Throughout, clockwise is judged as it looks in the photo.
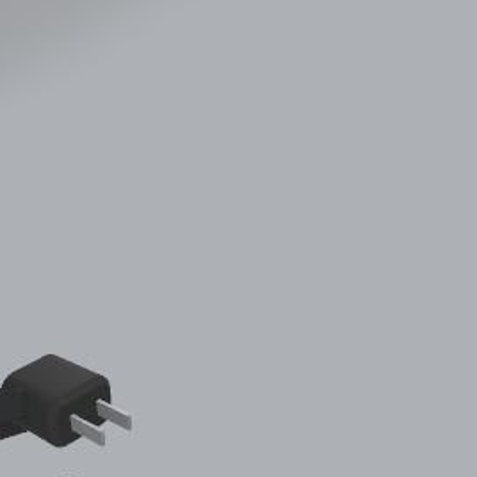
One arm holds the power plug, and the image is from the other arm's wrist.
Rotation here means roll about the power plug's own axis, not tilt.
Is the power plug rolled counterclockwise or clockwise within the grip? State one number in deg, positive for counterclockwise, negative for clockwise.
+22

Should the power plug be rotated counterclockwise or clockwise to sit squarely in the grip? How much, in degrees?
22° clockwise
